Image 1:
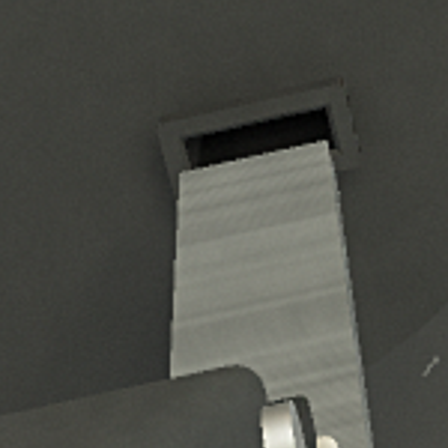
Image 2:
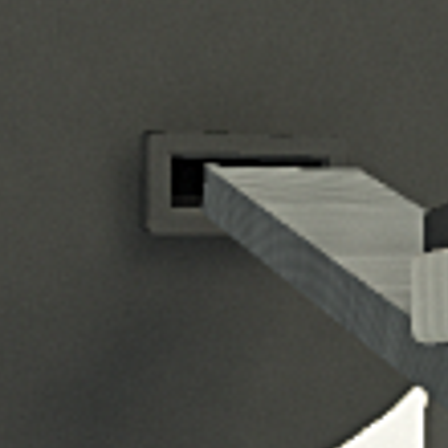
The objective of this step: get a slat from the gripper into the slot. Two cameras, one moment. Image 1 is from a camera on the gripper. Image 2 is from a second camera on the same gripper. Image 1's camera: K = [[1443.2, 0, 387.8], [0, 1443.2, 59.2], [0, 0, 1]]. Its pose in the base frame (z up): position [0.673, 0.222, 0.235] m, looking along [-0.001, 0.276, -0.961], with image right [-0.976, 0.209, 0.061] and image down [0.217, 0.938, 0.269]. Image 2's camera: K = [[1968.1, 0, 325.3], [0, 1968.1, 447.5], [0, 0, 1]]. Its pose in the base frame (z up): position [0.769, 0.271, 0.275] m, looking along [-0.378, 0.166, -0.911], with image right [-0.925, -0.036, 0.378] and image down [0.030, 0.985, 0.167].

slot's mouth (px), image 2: (249, 184)
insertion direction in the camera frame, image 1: [-0.06, -0.27, 0.96]
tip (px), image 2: (280, 190)
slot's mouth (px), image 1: (259, 145)
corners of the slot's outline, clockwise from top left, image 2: (172, 157), (324, 161), (322, 211), (171, 208)
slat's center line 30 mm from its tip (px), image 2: (388, 265)
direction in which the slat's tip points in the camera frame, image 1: [-0.10, -0.45, 0.89]
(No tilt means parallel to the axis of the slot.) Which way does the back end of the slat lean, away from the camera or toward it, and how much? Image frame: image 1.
Away from the camera, 11 degrees.
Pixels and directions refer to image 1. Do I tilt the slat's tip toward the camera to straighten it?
No.
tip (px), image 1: (258, 173)
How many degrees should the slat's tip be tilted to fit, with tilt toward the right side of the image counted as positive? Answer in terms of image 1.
4°
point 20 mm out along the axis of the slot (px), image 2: (314, 193)
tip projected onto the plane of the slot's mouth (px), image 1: (260, 146)
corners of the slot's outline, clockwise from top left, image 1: (182, 140), (326, 109), (335, 150), (193, 182)
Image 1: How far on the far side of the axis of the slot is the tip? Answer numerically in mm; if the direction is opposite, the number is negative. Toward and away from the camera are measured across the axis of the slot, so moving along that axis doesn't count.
+0.1
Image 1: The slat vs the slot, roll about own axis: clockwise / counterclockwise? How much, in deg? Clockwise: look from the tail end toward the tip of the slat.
0°
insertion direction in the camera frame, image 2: [-0.38, -0.17, 0.91]
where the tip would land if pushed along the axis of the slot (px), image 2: (249, 186)
